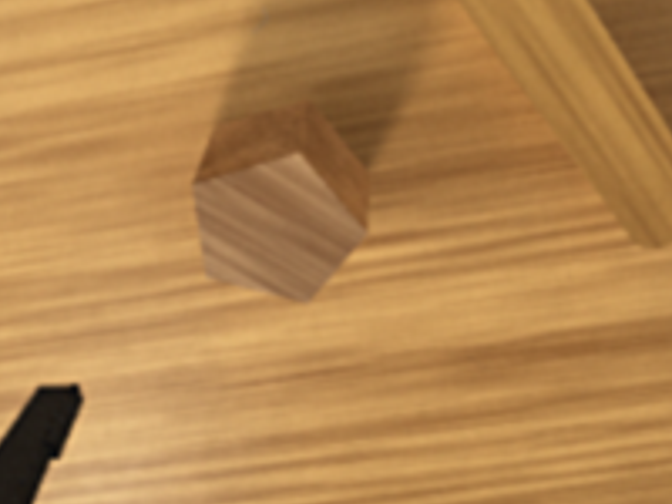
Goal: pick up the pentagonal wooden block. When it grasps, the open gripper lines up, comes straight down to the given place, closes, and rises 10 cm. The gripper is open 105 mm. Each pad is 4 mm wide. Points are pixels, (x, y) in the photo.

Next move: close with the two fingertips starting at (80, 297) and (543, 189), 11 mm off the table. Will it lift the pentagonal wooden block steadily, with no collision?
No.
